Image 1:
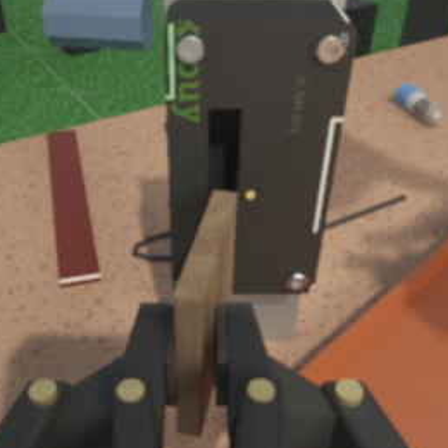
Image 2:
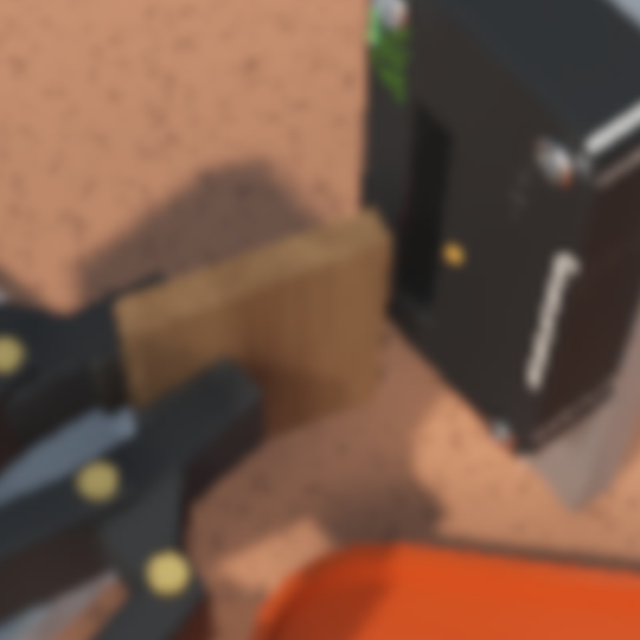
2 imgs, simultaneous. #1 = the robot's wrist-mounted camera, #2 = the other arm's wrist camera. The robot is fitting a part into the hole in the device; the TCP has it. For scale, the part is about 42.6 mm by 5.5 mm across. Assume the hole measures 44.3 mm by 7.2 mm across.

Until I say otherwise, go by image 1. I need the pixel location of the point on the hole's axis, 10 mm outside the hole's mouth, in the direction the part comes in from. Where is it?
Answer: (224, 218)
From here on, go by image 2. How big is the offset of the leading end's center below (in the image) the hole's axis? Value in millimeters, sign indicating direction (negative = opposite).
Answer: 6.9
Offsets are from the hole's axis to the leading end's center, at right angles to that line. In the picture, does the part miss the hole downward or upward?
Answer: It misses downward in the picture.
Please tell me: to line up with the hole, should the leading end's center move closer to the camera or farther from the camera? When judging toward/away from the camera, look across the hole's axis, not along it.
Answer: Closer
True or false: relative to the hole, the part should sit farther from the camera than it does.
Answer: False
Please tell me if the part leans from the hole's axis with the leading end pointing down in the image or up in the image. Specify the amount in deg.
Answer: 12° down
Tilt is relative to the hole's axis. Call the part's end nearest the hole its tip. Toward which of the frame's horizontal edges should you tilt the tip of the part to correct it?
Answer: Toward the top edge
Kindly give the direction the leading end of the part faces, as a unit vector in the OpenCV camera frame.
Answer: [0.90, -0.32, 0.29]
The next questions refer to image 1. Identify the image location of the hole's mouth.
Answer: (222, 194)
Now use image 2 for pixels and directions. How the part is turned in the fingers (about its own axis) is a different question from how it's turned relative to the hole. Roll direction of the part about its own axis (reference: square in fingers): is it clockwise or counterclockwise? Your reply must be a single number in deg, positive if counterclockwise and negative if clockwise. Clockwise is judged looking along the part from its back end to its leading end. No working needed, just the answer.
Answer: 0
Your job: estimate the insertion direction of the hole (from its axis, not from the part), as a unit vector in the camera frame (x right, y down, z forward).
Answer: [0.78, -0.48, 0.41]
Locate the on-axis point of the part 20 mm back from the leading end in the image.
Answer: (242, 360)
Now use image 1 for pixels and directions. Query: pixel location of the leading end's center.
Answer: (222, 262)
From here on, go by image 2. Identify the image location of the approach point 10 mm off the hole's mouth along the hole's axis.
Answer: (362, 257)
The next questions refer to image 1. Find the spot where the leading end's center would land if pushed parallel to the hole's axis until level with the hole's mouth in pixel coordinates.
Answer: (221, 244)
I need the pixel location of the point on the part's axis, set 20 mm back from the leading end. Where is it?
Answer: (205, 319)
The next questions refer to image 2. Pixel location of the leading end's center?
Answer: (376, 309)
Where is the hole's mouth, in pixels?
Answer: (421, 218)
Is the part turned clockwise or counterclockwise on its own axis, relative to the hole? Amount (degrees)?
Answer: 0°
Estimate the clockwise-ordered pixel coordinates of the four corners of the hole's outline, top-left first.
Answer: (414, 97), (451, 134), (428, 323), (397, 289)
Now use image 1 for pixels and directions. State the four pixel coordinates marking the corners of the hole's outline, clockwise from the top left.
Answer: (208, 110), (241, 110), (233, 263), (206, 263)
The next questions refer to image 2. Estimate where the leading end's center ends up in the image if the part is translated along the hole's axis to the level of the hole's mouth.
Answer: (416, 283)
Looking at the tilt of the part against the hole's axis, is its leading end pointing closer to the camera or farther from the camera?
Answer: Closer
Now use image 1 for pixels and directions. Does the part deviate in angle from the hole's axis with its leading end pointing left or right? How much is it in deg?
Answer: 13° right
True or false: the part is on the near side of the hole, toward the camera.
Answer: False
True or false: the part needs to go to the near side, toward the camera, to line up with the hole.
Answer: True
